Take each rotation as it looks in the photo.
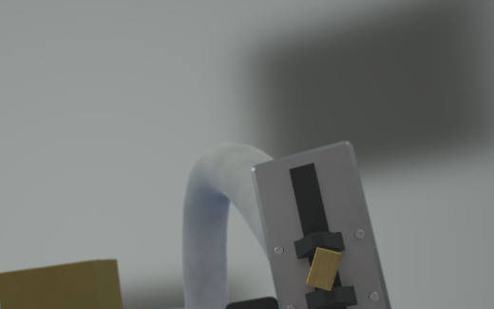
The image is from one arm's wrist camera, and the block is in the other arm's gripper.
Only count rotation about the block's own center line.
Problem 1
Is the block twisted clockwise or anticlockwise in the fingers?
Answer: Clockwise
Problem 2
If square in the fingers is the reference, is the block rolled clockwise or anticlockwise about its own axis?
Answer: Clockwise
